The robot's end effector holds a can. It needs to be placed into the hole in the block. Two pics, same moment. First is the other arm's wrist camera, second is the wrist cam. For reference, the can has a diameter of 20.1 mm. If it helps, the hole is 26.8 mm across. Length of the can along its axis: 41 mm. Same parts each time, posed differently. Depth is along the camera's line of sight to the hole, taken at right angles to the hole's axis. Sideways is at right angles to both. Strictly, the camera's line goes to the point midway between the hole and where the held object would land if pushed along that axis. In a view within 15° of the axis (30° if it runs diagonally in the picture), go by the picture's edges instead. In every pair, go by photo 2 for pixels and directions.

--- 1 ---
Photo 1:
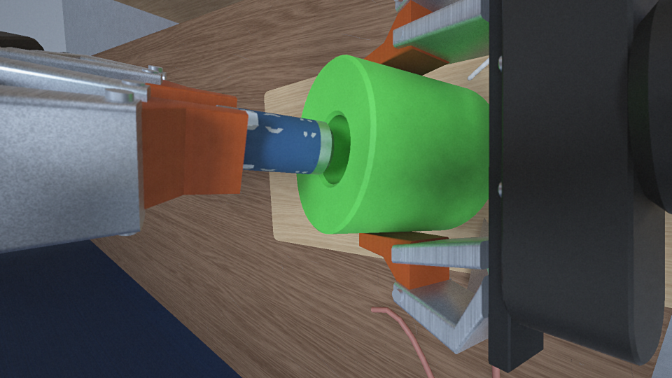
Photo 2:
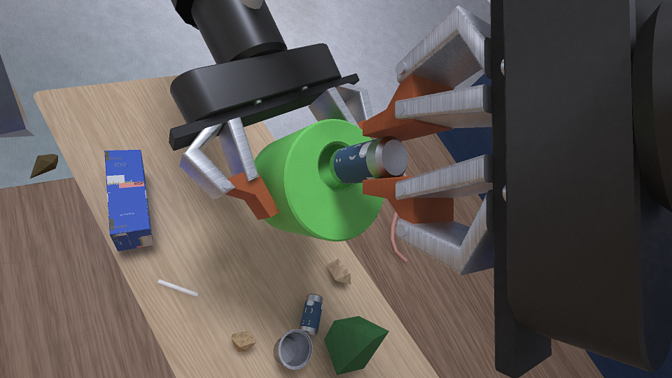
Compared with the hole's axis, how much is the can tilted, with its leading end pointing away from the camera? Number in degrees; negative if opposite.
0
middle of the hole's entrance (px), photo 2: (339, 166)
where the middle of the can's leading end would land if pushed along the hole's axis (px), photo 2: (339, 166)
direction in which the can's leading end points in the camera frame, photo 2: [-0.54, 0.02, 0.84]

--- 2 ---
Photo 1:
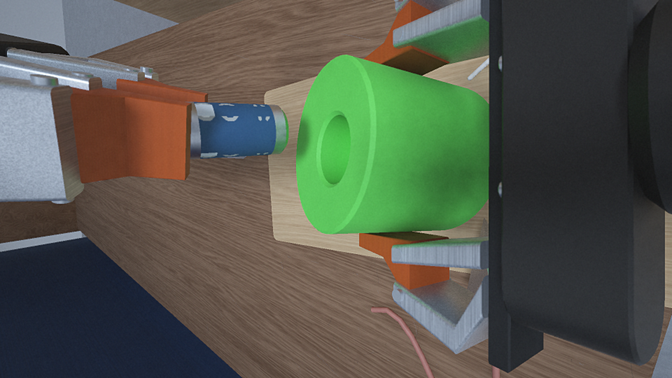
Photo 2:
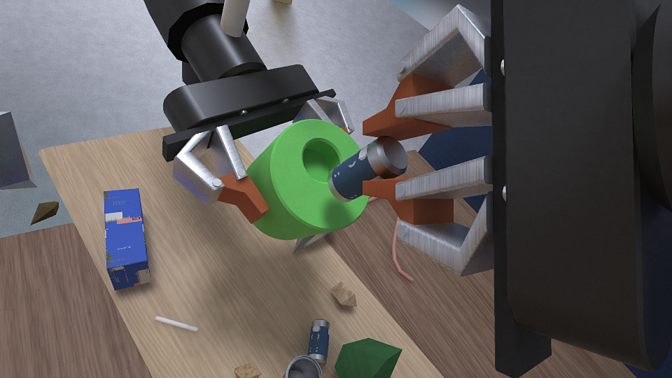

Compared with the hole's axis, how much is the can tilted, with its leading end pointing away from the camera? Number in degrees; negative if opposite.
-9
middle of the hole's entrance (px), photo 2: (323, 160)
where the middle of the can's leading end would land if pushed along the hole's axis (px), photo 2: (326, 192)
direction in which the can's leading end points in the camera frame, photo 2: [-0.59, 0.36, 0.72]

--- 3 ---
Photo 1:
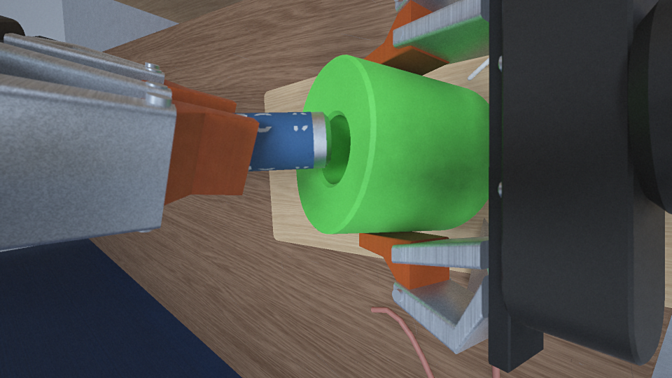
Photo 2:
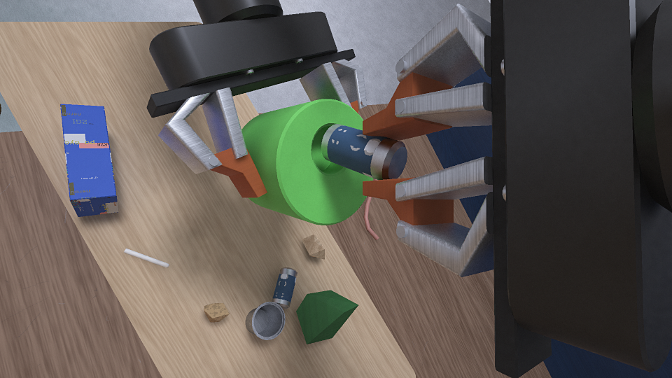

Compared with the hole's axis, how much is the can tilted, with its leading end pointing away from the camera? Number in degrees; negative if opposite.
-11
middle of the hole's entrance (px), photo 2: (332, 150)
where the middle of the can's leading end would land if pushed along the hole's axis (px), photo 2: (326, 142)
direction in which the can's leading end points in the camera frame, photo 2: [-0.74, -0.35, 0.57]

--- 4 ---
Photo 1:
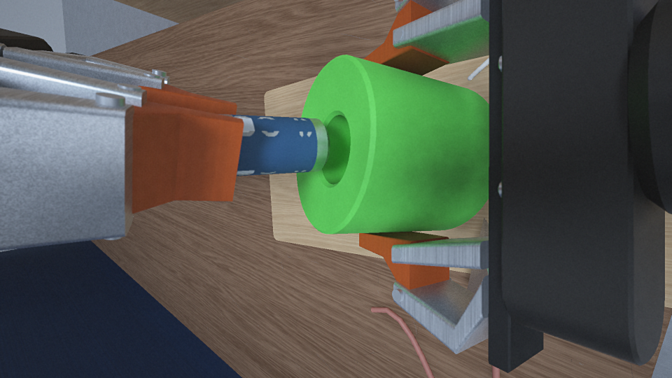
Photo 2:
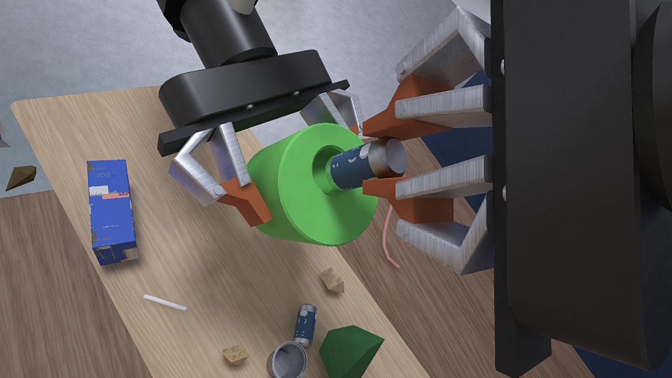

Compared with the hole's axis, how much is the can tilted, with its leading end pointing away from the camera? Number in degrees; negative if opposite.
-6
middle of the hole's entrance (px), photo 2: (333, 170)
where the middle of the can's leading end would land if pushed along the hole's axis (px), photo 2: (333, 174)
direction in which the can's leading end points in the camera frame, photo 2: [-0.64, 0.15, 0.75]
